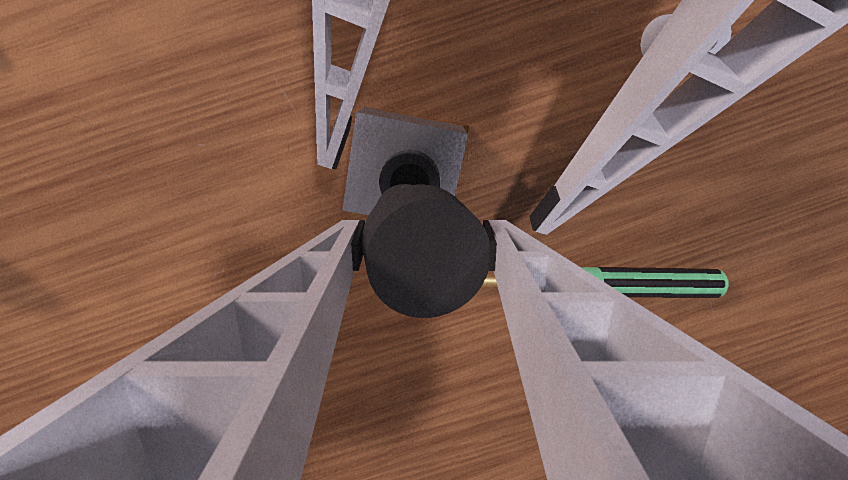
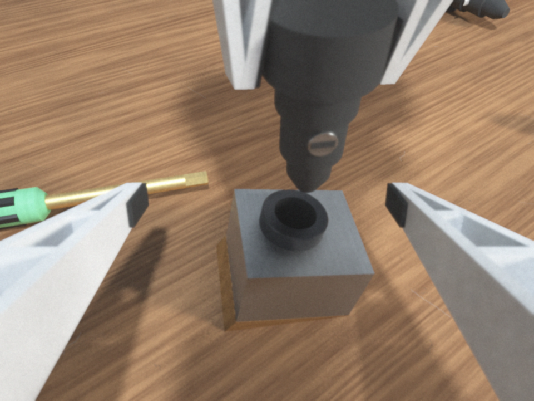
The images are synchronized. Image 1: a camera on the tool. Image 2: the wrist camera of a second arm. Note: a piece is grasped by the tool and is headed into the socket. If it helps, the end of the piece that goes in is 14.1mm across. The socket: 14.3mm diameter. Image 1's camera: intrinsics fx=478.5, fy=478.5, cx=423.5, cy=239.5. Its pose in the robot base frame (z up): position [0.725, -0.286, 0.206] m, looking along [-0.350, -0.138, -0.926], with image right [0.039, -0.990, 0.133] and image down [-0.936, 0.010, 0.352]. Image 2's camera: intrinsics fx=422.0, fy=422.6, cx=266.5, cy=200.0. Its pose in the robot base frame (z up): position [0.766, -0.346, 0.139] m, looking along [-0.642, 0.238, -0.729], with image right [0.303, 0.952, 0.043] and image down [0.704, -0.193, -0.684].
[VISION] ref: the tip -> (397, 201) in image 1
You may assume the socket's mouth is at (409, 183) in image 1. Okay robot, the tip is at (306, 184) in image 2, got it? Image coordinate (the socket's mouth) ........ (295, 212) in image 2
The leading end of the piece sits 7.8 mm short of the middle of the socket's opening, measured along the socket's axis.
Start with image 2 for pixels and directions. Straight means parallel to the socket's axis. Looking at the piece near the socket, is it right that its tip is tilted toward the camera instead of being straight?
No
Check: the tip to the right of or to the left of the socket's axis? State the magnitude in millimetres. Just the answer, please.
0 mm
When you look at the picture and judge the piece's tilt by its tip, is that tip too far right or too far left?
The tip is too far right.
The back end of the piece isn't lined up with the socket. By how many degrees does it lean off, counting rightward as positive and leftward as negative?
-8.1°
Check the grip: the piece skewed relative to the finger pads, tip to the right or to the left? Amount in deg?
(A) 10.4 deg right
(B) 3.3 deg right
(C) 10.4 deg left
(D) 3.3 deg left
A
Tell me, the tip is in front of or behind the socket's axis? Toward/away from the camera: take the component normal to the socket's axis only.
behind
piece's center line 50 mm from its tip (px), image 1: (423, 247)
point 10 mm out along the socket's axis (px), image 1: (408, 189)
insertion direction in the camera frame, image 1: [0.00, -0.33, 0.94]
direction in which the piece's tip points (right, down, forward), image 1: [-0.18, -0.32, 0.93]
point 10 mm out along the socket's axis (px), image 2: (302, 191)
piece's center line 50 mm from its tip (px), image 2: (323, 41)
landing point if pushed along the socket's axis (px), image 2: (301, 200)
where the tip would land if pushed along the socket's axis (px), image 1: (398, 195)
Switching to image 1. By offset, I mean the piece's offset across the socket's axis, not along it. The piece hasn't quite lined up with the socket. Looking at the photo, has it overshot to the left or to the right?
It has overshot to the left.
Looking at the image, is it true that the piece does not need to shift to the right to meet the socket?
No
